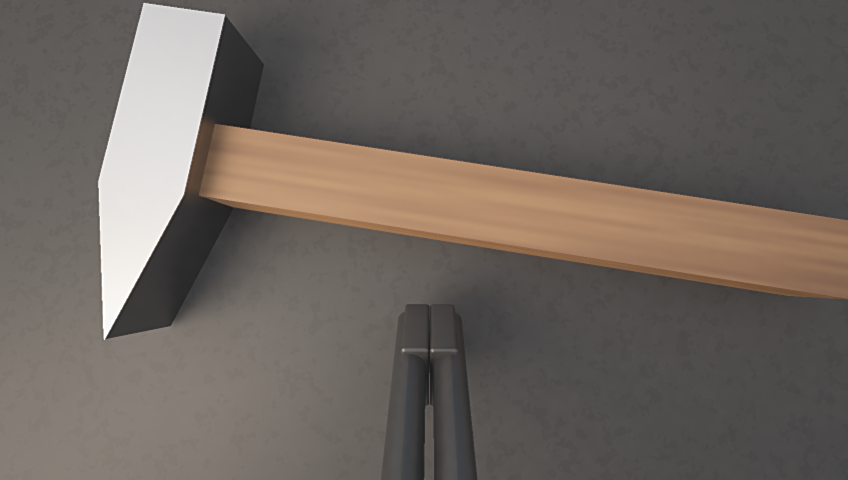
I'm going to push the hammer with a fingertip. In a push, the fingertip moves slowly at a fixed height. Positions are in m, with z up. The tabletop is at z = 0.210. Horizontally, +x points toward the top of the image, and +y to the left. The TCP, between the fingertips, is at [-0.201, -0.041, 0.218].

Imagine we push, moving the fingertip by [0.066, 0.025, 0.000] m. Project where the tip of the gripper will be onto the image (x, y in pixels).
[356, 135]

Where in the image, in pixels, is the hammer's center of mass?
[223, 157]

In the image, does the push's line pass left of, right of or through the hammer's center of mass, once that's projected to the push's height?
Right of it

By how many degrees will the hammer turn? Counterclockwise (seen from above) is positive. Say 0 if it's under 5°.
35

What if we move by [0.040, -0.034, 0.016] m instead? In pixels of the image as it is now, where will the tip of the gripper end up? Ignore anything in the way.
[548, 198]

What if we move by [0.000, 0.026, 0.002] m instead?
[347, 333]

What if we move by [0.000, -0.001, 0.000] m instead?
[433, 332]

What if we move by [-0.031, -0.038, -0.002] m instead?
[550, 430]
